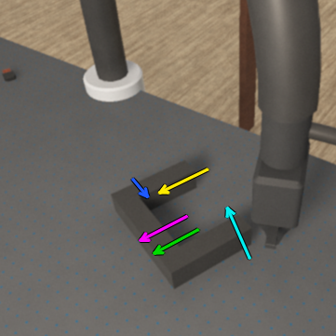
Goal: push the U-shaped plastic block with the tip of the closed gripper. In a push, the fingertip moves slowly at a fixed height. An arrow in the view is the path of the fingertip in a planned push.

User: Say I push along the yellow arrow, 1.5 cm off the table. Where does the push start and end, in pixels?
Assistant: From (207, 169) to (159, 192)

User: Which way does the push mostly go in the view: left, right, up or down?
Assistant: left

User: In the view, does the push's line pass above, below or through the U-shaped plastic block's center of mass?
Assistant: Above it

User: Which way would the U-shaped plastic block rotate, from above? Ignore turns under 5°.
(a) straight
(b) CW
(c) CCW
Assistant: c
